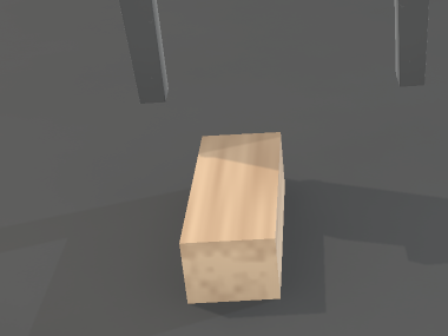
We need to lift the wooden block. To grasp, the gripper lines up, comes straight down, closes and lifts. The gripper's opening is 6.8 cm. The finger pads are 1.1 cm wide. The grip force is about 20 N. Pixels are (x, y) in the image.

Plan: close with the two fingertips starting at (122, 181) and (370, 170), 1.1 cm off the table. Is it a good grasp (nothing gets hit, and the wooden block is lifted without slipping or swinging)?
Yes
